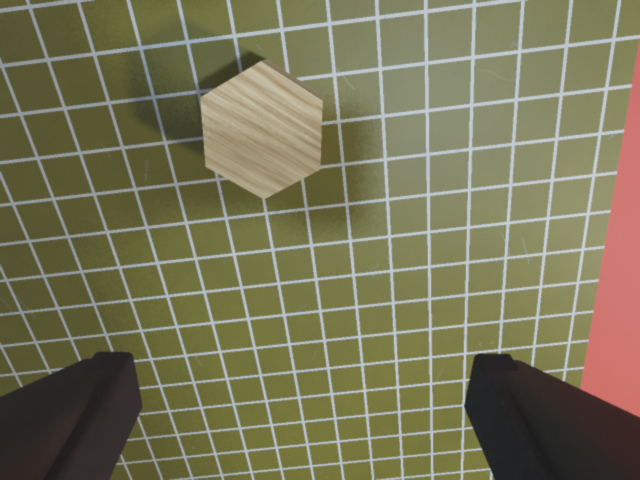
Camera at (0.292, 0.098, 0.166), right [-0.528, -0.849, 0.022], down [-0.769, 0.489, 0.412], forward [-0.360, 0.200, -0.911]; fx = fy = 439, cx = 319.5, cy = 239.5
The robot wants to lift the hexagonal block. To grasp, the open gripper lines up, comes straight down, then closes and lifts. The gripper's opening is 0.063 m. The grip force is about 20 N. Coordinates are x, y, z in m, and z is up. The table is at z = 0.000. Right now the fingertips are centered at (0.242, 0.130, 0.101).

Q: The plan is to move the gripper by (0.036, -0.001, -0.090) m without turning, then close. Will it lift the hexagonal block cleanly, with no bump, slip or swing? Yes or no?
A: Yes

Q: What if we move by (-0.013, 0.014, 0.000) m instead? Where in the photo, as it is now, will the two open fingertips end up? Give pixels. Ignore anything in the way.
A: (129, 448) and (432, 447)
